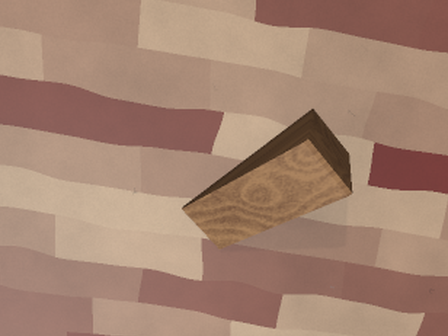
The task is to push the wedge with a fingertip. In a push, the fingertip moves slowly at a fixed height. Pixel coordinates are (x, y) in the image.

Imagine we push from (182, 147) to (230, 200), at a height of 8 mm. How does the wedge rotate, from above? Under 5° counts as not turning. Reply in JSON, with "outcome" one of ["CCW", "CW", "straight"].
{"outcome": "CCW"}
